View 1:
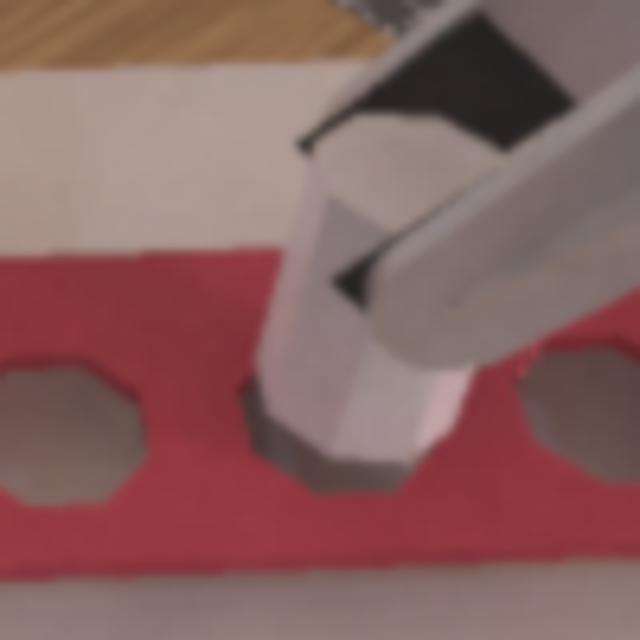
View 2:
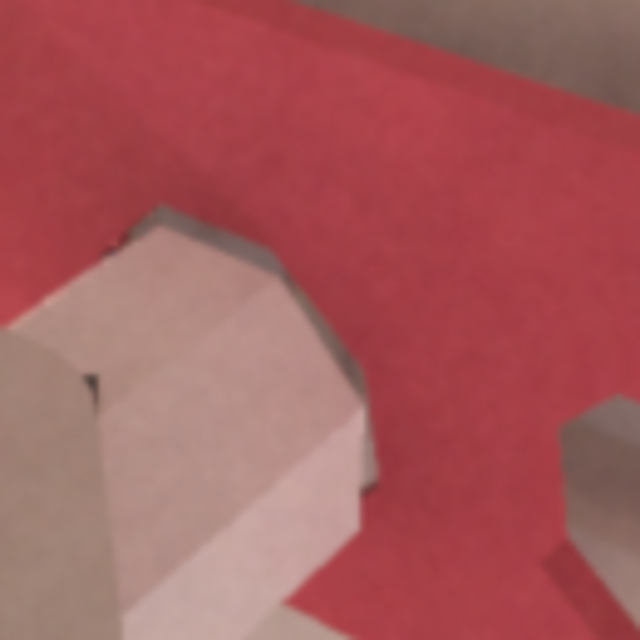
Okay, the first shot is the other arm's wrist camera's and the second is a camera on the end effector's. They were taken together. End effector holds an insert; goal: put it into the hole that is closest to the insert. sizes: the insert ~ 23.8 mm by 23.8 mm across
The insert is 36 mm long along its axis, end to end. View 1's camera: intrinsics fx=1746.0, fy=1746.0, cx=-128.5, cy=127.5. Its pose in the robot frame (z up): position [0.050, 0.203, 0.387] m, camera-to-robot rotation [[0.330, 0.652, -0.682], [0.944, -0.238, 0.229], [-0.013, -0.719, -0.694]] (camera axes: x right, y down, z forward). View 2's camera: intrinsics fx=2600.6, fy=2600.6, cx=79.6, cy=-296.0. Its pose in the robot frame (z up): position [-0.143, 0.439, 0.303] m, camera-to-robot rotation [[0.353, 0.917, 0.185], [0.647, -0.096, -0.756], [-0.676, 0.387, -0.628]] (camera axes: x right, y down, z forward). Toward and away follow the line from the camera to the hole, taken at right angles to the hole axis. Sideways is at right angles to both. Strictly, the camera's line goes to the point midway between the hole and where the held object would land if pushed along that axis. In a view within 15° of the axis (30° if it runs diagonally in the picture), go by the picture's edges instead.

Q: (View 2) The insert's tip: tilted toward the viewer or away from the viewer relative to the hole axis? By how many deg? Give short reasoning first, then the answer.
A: If it were straight, the insert would be seen about 57° from end-on
It's seen about 49° from end-on
Its rear end leans 57 - 49 = 8° toward the viewer, so its tip points away from the viewer
So: 8° away

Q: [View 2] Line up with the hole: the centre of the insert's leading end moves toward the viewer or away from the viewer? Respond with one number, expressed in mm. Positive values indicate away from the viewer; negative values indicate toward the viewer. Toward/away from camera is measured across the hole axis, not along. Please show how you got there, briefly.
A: View 2: tip at (214, 399), hole at (235, 367)
View 1: tip at (352, 392), hole at (334, 416)
Let g be the gap along the axis, d the offset away from view 2's camera, and s the offset downward in view 2
s ≈ 0.8 mm
In view 2 it looks 2.5 mm out along the axis: 0.83 g + 0.55 d = 2.5
In view 1 it looks 3.7 mm out along the axis: 0.63 g - 0.75 d - 0.23 s = 3.7
Solving: g = 4.1 mm, d = -1.7 mm
So: 1.7

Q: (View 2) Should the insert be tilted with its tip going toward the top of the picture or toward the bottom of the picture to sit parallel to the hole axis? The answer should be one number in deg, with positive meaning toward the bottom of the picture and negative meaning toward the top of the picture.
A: -1
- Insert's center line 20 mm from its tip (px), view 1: (389, 276)
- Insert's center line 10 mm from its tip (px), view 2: (125, 472)
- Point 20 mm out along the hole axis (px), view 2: (39, 534)
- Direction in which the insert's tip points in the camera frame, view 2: [0.63, -0.28, 0.73]
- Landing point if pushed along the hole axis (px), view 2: (252, 367)
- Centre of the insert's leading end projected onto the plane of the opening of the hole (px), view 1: (346, 411)
